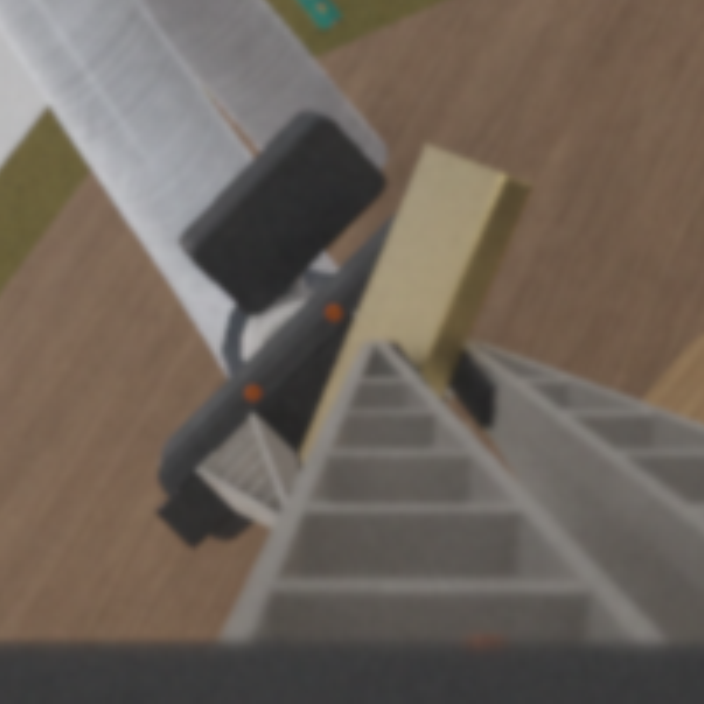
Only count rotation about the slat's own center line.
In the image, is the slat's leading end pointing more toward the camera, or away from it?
Away

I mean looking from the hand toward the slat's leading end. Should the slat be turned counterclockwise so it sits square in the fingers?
Yes

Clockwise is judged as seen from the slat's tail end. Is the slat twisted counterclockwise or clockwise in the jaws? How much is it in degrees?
20° clockwise

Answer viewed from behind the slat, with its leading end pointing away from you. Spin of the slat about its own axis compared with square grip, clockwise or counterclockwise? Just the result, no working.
Clockwise

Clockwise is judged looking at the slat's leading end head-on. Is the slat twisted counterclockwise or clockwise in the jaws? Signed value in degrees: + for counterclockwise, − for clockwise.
20
